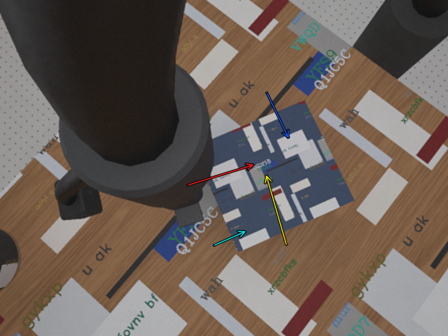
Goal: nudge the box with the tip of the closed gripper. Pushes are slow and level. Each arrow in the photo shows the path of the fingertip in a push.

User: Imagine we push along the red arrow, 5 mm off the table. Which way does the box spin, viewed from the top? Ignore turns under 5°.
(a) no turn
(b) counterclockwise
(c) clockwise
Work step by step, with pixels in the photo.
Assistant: The push goes from [187, 185] to [252, 165].
In the photo, it goes mostly right.
The center of mass is at [268, 177].
The push's line passes above the center of mass.
Pushing right, above the center of mass, turns it clockwise.
Answer: c
